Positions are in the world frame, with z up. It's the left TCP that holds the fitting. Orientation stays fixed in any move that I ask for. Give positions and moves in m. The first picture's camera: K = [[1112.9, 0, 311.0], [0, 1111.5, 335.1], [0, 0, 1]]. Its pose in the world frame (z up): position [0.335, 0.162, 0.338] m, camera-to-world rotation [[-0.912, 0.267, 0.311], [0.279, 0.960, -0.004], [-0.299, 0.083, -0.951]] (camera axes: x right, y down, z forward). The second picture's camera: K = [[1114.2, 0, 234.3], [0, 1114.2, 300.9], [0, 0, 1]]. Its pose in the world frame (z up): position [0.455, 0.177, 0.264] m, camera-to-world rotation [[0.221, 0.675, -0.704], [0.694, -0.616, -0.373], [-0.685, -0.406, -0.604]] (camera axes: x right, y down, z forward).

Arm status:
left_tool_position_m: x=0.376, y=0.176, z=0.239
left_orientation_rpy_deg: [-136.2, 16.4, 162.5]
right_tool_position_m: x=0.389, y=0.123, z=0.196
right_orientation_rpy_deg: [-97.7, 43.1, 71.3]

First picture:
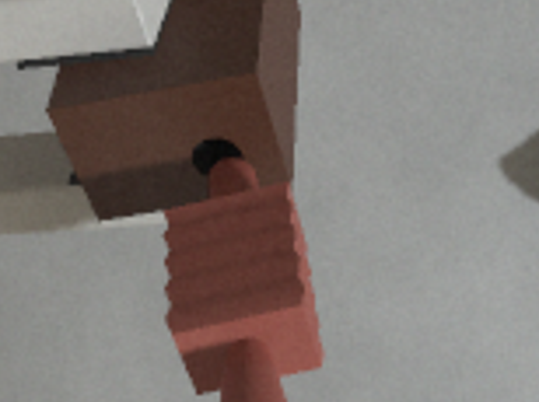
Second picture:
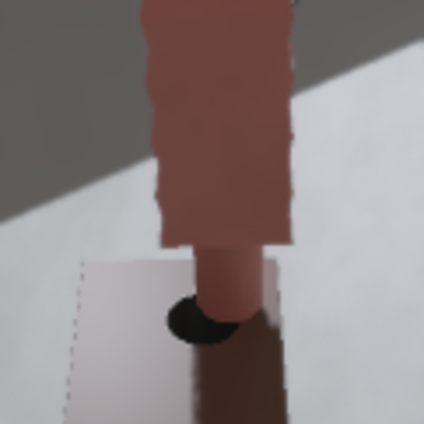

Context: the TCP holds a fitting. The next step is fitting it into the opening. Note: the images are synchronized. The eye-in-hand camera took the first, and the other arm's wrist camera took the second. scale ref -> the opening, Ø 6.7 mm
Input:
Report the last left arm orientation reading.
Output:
[-136.2, 16.4, 162.5]

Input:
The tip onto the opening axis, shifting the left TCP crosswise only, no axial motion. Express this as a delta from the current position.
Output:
x=0.001, y=-0.002, z=0.002
